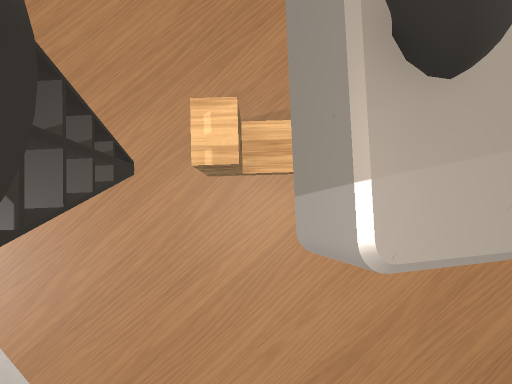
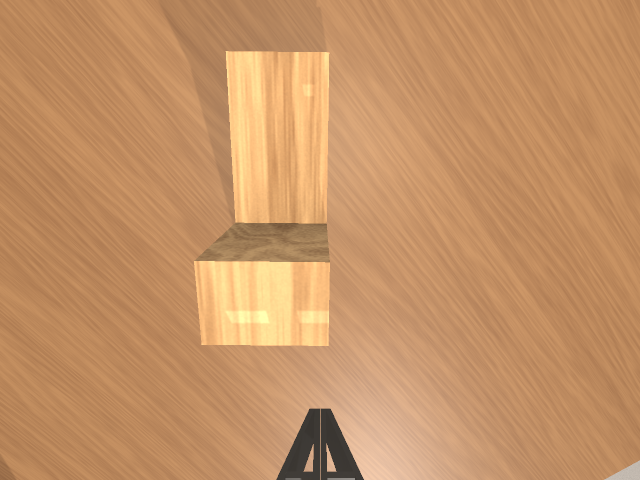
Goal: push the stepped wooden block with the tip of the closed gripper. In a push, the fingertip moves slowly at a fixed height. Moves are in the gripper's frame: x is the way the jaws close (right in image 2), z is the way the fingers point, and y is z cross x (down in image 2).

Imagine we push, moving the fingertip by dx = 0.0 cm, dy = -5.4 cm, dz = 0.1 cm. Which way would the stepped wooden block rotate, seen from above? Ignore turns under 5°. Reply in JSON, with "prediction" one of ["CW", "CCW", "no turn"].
{"prediction": "CCW"}

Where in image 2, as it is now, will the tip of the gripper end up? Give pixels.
[320, 277]
